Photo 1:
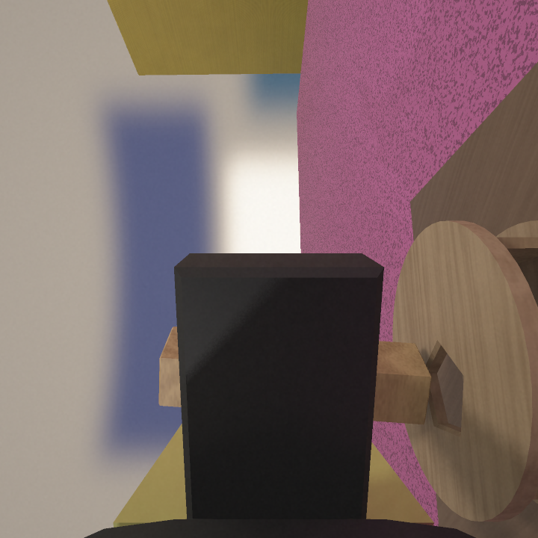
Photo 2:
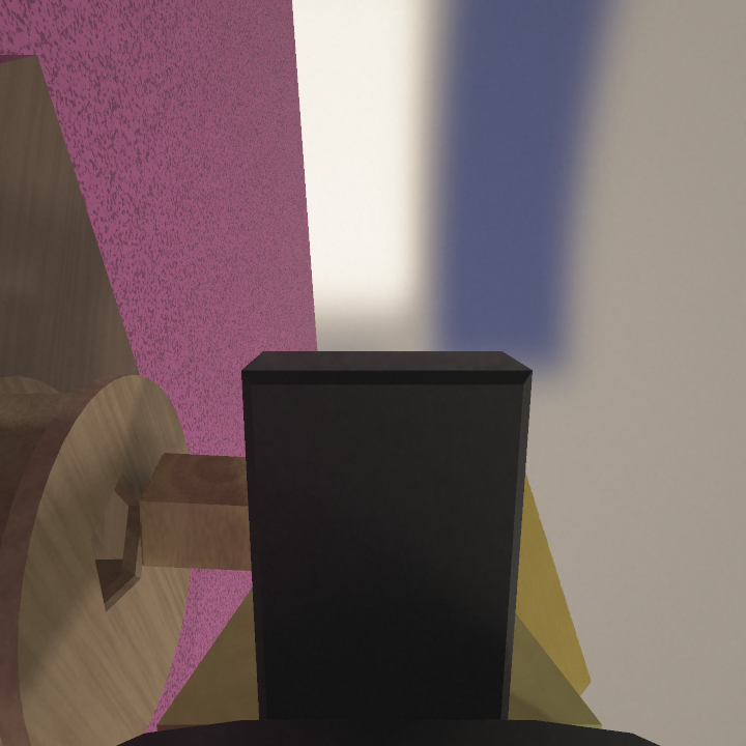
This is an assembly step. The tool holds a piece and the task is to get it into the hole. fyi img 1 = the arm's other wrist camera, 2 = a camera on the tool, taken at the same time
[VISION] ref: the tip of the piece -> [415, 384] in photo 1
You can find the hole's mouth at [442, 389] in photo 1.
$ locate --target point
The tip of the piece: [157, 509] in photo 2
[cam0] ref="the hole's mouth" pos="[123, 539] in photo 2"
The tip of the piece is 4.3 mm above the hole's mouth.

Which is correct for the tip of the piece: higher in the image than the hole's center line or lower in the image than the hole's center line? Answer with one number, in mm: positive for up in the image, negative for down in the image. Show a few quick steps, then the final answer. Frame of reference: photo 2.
Tip at [157, 509], hole at [123, 539]
Gap along the axis ≈ 4.3 mm
Pushed straight in, it lands at [137, 509]
Its miss has a component of 30.0 px up in the image
Scale that way ≈ 4.91 px/mm
Offset = 30.0 / 4.91 = 6.1 mm
Answer: +6.1
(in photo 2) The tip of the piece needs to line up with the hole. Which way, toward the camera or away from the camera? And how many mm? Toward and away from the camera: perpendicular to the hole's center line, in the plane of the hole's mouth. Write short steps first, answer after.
Photo 2: tip at [157, 509], hole at [123, 539]
Photo 1: tip at [415, 384], hole at [442, 389]
Let g be the gap along the axis, d the offset away from photo 2's camera, and s the offset downward in photo 2
s ≈ -6.1 mm
In photo 2 it looks 6.1 mm out along the axis: 0.92 g + 0.39 d + 0.01 s = 6.1
In photo 1 it looks -1.4 mm across the axis (down is positive): -0.84 d - 0.55 s = -1.4
Solving: g = 4.3 mm, d = 5.7 mm
Answer: Toward, 5.7 mm
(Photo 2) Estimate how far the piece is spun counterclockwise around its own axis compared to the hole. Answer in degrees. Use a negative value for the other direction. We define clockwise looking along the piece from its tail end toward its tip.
-5
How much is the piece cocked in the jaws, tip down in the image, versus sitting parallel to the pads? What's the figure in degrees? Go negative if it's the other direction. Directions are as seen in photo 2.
-4
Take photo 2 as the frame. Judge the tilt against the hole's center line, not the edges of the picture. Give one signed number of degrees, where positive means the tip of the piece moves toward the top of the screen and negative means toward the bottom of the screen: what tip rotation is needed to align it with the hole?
-3
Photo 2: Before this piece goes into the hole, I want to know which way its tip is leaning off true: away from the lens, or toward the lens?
Toward the lens
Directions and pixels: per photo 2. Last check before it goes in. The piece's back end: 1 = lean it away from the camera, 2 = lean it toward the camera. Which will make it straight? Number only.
2
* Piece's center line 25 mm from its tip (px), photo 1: [334, 378]
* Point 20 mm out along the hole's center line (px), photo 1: [371, 389]
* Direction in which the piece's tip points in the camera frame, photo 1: [1.00, 0.07, -0.01]
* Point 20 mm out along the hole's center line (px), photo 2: [221, 538]
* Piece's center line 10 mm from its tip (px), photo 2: [203, 511]
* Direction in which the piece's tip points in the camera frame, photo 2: [-1.00, -0.06, -0.04]
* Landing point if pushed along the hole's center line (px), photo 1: [429, 384]
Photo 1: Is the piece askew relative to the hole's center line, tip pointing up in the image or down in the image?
Down
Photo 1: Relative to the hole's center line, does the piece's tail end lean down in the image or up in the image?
Up
